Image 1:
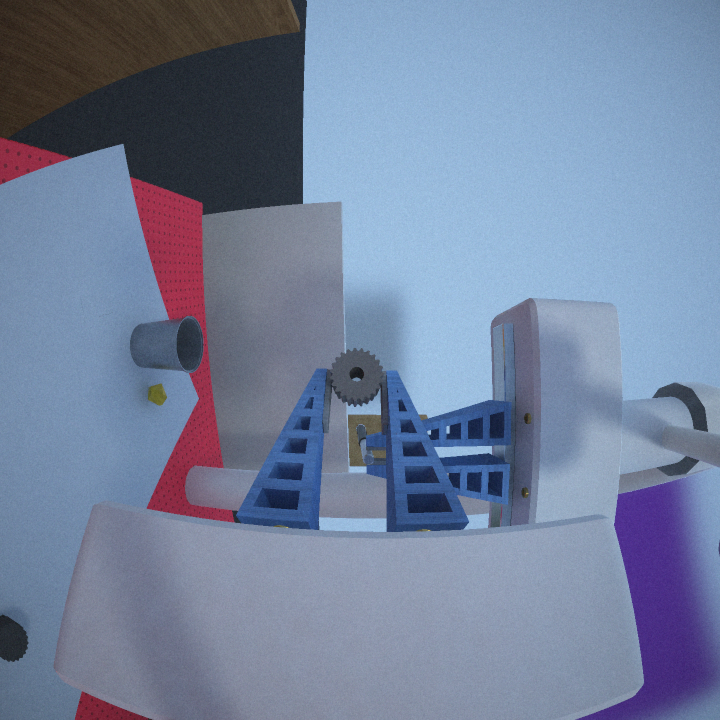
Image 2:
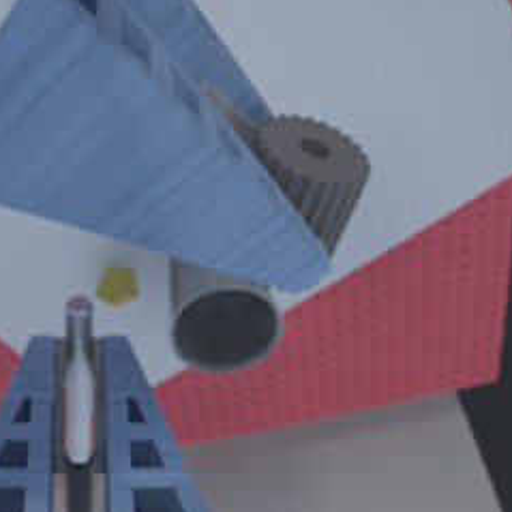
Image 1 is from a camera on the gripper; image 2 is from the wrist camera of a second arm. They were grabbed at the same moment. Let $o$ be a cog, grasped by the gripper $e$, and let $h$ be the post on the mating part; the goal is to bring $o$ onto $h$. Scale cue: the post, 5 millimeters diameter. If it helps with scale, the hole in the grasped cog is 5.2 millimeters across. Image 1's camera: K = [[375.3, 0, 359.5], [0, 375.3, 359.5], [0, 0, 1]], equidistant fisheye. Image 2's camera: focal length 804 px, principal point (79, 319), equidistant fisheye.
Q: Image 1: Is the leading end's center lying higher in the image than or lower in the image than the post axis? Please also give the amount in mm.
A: higher, 34 mm
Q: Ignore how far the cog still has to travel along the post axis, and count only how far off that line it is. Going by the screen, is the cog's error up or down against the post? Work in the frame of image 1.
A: The error is up on the screen.
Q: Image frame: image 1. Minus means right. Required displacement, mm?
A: -5 mm
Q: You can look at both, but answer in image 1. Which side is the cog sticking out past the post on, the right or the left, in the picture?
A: left
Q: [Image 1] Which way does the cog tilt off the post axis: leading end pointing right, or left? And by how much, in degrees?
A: right, 1°
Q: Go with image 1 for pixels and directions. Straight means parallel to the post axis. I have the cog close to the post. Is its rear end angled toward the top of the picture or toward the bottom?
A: Top
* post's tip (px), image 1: (368, 459)
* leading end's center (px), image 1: (356, 383)
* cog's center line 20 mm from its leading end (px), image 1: (356, 375)
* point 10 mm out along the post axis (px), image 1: (369, 464)
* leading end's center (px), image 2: (272, 252)
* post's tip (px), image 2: (79, 303)
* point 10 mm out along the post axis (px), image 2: (79, 261)
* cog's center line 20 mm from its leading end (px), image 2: (309, 160)
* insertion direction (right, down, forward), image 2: [0.00, 0.67, 0.74]
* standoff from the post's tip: 8 mm
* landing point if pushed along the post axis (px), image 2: (265, 283)
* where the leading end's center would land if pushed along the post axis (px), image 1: (356, 383)
